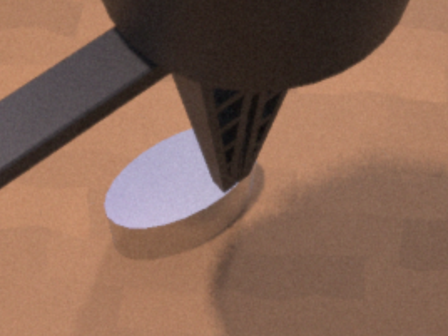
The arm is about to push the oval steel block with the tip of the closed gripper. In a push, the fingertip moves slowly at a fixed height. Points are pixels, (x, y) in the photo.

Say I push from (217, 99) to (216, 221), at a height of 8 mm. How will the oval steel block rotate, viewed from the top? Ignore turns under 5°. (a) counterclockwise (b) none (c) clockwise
c
